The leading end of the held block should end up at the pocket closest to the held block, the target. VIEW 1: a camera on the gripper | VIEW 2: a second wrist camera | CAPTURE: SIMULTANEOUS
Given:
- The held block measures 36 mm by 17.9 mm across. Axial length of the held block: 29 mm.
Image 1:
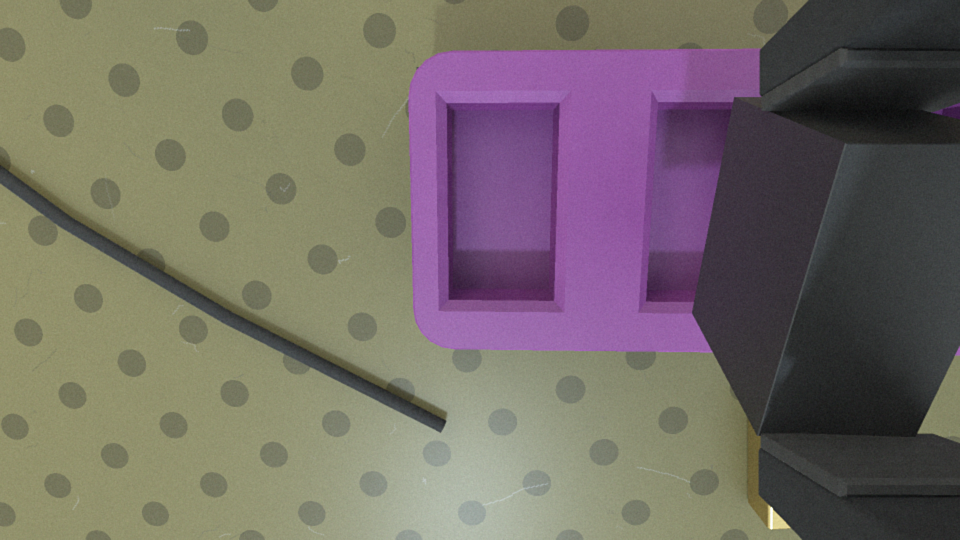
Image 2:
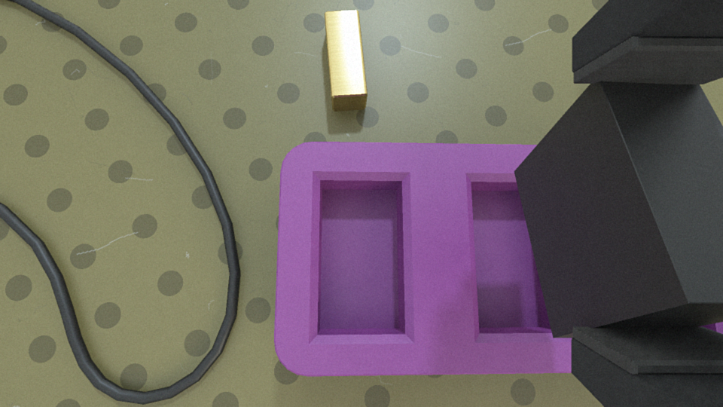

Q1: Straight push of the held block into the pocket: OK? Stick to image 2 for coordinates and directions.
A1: No. Swing the held block's back end 16 degrees down in the image and 6 degrees towards the camera, pivoting on its leading end. Then guide it straight in.
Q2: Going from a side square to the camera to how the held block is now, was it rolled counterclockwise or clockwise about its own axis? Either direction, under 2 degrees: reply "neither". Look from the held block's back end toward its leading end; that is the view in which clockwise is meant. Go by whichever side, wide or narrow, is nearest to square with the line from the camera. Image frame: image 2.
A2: Clockwise
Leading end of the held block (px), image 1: [769, 216]
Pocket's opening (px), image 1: [711, 206]
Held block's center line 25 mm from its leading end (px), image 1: [859, 293]
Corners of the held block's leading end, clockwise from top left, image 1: [733, 96], [866, 96], [799, 316], [691, 312]
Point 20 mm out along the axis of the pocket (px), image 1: [762, 212]
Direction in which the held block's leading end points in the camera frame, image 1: [0.09, -0.45, 0.89]
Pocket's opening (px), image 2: [519, 254]
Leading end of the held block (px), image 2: [571, 247]
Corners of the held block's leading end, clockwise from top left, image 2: [513, 171], [587, 174], [641, 337], [552, 338]
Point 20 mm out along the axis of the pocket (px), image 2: [560, 249]
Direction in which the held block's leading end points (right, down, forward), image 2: [-0.10, 0.45, 0.89]
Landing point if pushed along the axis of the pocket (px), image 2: [521, 253]
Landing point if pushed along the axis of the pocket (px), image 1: [708, 207]
